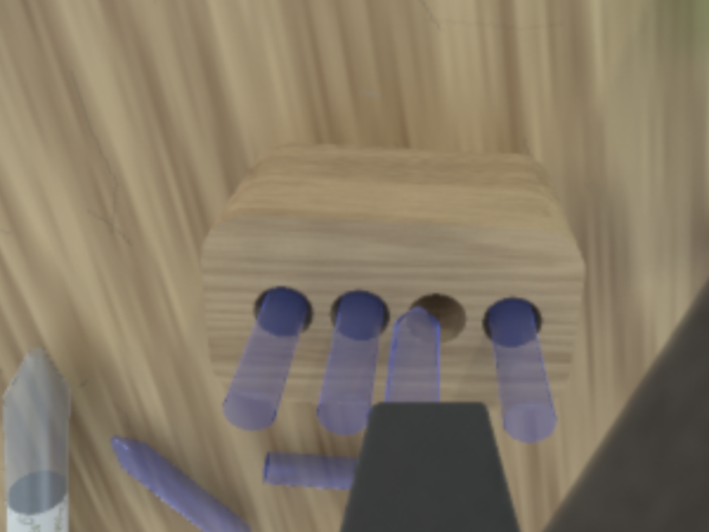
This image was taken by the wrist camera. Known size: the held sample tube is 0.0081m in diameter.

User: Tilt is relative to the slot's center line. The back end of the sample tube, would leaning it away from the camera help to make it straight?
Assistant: Yes
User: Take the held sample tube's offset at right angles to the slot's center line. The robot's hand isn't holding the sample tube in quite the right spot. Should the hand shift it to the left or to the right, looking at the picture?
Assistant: It should shift it to the right.
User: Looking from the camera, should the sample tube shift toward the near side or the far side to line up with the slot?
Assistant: Far side
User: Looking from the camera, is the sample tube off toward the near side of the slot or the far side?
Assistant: Near side
